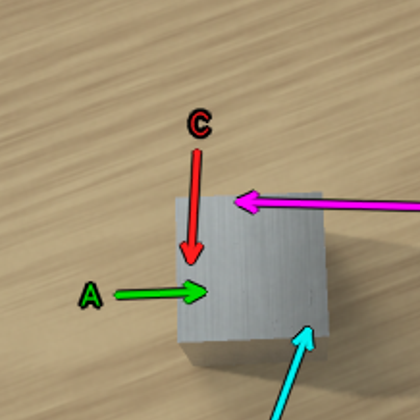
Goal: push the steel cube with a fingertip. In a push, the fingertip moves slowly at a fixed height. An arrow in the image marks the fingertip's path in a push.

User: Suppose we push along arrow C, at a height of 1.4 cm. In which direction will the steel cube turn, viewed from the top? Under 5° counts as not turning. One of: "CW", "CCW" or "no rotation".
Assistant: CCW

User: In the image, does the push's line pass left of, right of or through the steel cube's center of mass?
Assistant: Left of it

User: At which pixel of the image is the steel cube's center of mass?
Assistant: [254, 282]

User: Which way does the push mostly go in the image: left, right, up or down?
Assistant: down

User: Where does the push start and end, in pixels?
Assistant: From [197, 152] to [190, 260]
